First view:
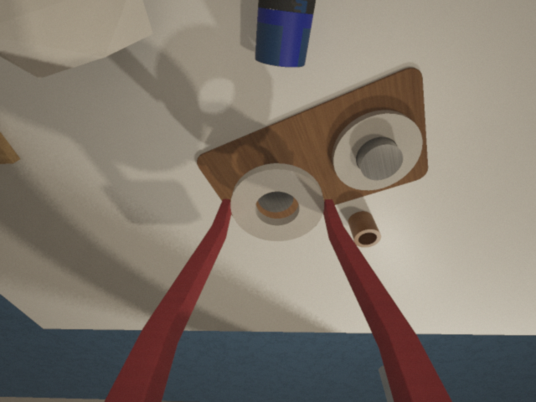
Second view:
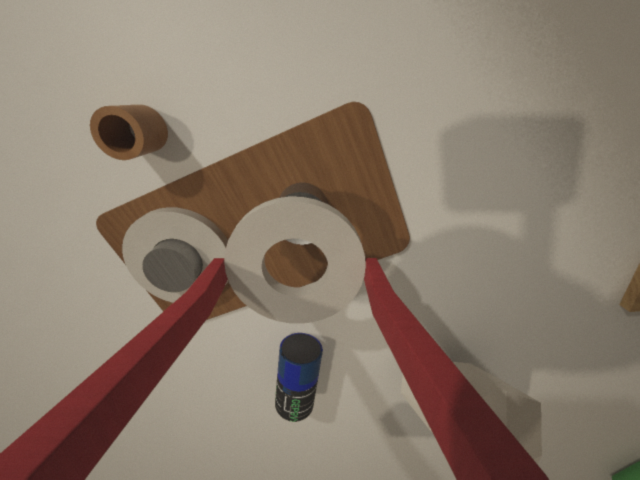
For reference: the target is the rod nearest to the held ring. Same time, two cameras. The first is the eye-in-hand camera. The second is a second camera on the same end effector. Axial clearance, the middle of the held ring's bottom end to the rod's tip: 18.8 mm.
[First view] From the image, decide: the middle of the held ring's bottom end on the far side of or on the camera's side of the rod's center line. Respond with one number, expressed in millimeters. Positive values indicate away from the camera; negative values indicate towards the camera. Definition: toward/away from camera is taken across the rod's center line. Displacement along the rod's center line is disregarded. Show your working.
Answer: The first view: leading end at (277, 202), rod at (275, 198)
The second view: leading end at (296, 260), rod at (301, 219)
Let g be the gap along the axis, d the offset away from the first view's camera, and s the offset to the right in the first view
s ≈ 1.1 mm
In the first view it looks 2.6 mm out along the axis: 0.61 g + 0.79 d = 2.6
In the second view it looks 17.4 mm out along the axis: 0.37 g - 0.91 d + 0.16 s = 17.4
Solving: g = 18.8 mm, d = -11.3 mm
Answer: -11.3
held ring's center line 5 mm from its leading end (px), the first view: (277, 207)
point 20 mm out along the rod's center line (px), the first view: (275, 217)
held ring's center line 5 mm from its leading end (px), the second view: (295, 266)
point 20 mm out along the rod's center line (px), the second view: (298, 237)
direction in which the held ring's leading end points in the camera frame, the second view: [0.00, -0.43, 0.90]
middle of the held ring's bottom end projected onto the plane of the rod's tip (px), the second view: (299, 241)
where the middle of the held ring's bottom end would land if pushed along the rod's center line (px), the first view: (277, 185)
